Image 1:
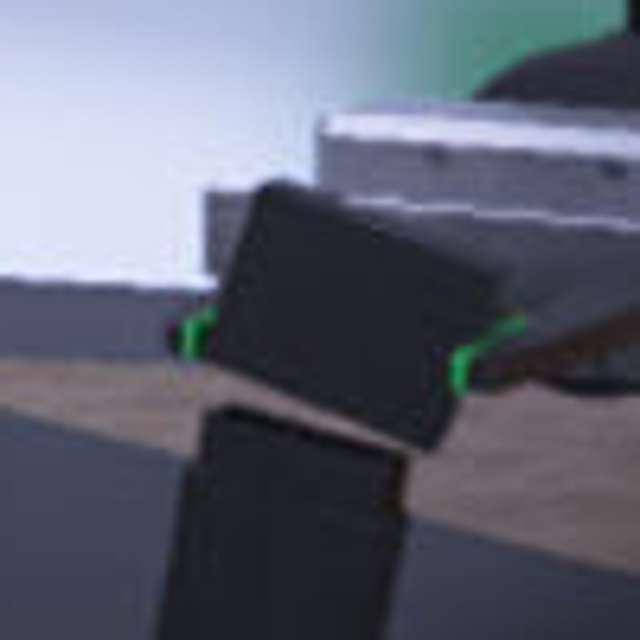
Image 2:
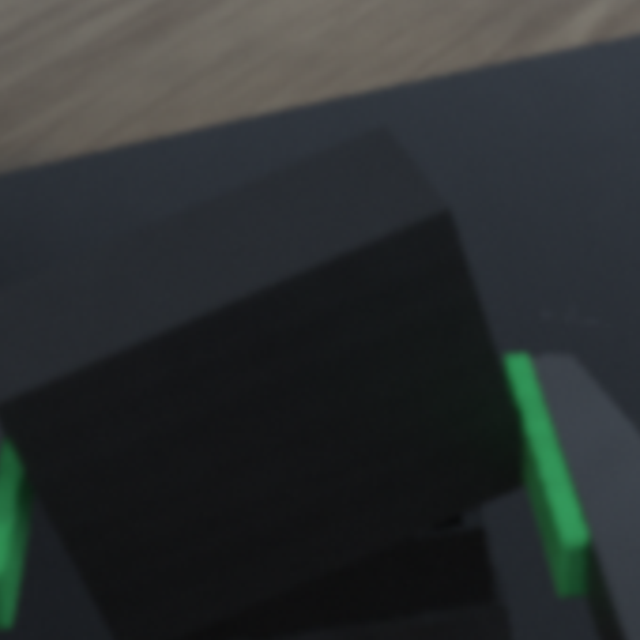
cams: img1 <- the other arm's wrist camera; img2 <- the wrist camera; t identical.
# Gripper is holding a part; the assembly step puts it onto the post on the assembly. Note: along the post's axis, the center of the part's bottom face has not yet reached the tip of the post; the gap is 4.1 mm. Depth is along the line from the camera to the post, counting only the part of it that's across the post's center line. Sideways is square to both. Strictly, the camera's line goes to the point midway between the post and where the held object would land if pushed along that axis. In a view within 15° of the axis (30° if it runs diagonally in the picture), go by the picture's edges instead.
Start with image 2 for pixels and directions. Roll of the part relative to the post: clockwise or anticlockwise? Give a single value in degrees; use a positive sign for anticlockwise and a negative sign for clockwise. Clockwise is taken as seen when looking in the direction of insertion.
12

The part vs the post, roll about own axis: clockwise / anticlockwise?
anticlockwise

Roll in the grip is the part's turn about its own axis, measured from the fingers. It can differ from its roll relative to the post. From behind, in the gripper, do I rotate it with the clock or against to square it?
with

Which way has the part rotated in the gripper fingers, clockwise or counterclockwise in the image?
Counterclockwise

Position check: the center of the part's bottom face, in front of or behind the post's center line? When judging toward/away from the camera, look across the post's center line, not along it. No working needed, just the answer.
in front

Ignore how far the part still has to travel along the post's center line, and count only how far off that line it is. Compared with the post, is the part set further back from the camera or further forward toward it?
Further forward

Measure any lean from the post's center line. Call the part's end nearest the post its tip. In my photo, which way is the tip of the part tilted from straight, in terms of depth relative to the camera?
Away from the camera

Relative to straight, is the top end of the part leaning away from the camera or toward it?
It leans 4 degrees toward the camera.

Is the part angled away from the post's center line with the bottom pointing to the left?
no

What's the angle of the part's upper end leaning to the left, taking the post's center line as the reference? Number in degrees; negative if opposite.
9
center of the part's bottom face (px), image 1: (325, 399)
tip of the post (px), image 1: (307, 432)
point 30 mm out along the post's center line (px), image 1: (341, 228)
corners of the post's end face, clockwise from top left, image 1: (202, 411), (231, 400), (413, 453), (388, 465)
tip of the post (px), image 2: (310, 522)
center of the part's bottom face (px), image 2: (307, 517)
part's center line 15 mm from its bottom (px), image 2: (250, 382)
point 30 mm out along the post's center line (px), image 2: (250, 222)
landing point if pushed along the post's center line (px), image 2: (315, 555)
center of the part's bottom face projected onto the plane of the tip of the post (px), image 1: (320, 425)

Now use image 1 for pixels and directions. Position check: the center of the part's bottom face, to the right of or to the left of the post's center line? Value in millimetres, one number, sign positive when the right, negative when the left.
2

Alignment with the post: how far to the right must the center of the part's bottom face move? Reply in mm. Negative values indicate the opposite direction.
-2
